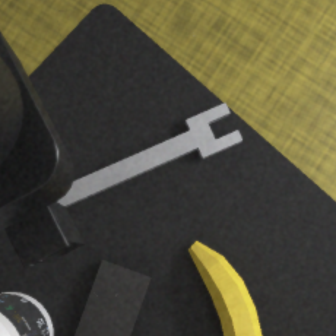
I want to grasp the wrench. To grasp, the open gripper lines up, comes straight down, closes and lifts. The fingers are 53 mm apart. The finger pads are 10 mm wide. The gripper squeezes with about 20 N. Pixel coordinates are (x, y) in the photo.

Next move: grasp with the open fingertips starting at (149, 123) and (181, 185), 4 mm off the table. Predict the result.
It's held firmly, and lifts cleanly.
